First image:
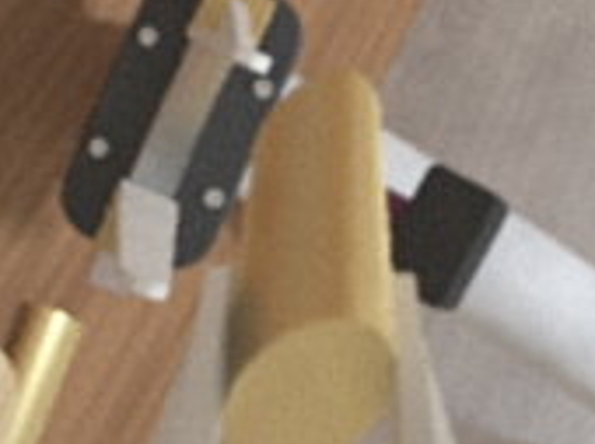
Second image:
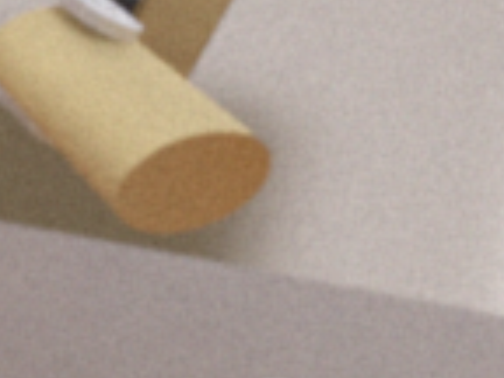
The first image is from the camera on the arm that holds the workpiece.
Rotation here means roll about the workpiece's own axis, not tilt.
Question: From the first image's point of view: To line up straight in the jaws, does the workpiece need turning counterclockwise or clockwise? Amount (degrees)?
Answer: counterclockwise, 26 degrees
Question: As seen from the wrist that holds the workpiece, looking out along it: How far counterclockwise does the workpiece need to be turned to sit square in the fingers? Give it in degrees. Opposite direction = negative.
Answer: 26
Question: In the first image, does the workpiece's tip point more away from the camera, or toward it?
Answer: away
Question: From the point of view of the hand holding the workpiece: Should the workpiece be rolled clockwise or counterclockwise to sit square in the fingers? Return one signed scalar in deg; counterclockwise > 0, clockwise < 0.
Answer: 26
